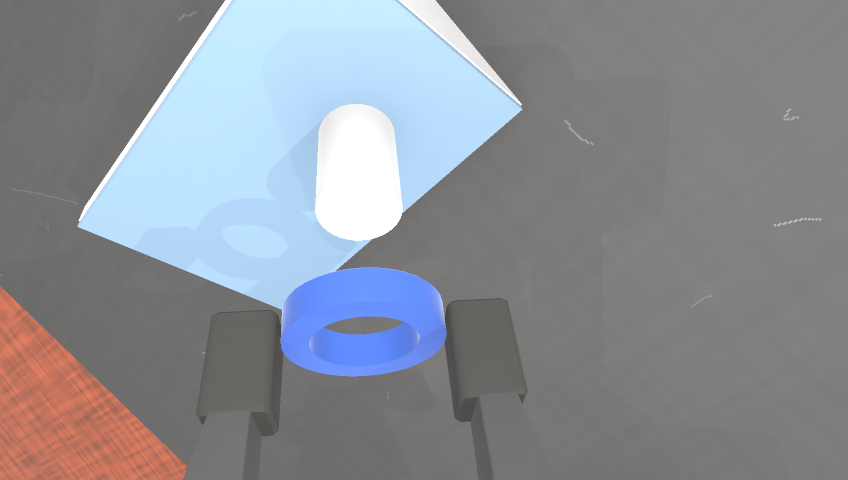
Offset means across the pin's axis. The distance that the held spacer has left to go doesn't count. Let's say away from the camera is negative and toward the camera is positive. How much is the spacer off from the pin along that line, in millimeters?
-3.1 mm
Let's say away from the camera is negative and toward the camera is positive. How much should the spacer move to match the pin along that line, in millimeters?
+3.1 mm
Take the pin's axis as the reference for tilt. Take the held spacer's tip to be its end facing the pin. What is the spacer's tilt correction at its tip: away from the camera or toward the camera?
The tip needs 7° away from the camera.
